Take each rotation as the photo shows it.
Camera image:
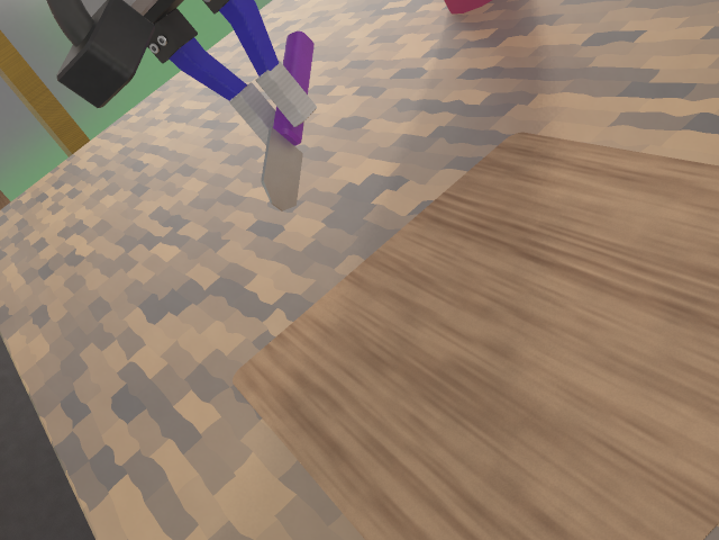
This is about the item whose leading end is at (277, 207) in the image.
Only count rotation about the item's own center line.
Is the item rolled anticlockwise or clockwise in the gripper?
clockwise
